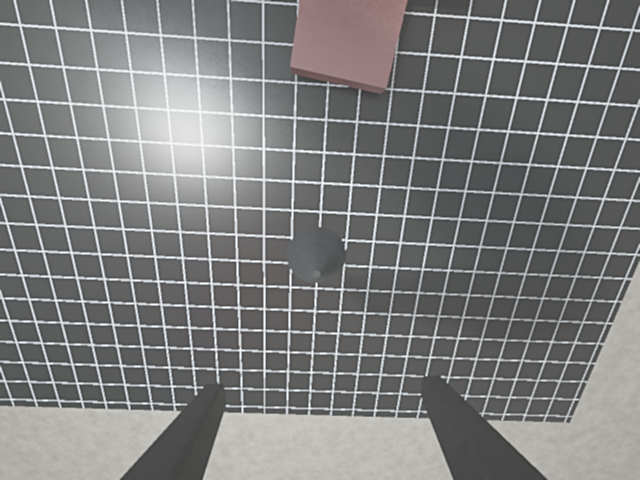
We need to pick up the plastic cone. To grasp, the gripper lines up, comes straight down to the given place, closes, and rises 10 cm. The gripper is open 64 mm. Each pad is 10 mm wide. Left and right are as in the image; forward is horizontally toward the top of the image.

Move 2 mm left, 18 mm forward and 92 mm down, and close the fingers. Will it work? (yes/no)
no

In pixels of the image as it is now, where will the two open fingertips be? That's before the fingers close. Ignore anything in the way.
(266, 249) and (367, 246)

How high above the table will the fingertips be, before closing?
20 mm

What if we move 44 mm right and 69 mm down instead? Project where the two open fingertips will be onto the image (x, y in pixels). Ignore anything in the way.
(340, 291) and (451, 287)

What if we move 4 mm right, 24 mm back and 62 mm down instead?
(271, 335) and (383, 331)

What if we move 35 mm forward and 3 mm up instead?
(208, 302) and (439, 294)

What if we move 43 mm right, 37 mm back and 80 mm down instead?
(336, 334) and (434, 331)

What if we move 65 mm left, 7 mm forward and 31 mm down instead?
(93, 321) and (244, 316)

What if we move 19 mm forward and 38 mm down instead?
(249, 287) and (393, 282)

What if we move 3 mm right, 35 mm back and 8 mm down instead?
(248, 447) and (411, 440)
